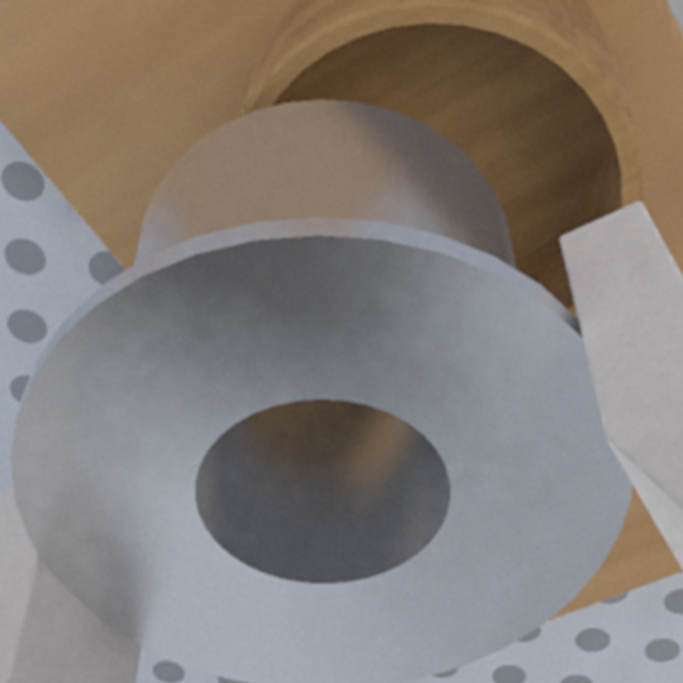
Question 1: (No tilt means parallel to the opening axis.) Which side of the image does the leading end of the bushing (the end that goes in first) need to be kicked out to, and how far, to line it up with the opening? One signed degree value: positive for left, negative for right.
-5°

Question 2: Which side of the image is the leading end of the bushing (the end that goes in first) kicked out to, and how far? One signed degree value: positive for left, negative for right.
5°

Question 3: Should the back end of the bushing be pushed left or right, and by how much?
Left, 5°

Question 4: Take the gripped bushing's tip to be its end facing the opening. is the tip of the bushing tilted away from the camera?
no

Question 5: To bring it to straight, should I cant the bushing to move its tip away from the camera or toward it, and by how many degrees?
Tip away from the camera, 2°

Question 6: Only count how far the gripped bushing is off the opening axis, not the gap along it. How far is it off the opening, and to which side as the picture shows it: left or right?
8.5 mm to the left

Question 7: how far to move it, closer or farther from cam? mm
closer, 5.2 mm

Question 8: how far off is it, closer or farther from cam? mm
farther, 5.2 mm
